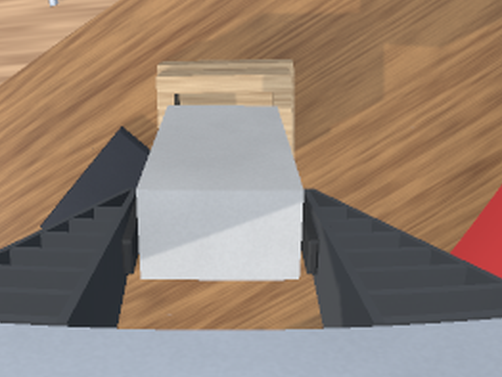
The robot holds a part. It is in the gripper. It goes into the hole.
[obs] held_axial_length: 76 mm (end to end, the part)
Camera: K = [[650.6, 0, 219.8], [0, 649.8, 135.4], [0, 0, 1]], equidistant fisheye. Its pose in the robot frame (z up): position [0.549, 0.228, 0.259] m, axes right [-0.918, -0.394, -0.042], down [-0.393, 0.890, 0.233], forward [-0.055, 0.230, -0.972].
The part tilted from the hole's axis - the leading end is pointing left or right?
Left
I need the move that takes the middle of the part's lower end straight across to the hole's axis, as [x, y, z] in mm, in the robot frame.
[0.0, 0.0, 0.0]
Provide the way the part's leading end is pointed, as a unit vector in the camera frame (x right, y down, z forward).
[0.01, -0.28, 0.96]
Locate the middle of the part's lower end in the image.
(222, 137)
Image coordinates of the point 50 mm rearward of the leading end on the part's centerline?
(220, 192)
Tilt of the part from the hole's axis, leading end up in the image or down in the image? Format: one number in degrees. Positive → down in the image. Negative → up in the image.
-3
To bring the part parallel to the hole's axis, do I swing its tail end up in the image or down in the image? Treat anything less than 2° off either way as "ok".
Up
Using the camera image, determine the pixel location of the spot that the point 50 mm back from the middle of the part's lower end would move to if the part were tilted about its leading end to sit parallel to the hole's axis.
(214, 184)
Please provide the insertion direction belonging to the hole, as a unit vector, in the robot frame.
[0.00, 0.00, -1.00]
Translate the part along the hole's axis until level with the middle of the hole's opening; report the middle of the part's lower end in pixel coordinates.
(224, 122)
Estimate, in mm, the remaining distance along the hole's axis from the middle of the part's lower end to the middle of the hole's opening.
Unclear from nearly end-on: about 2 to 27 mm. A look from the side would help.
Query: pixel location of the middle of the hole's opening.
(224, 122)
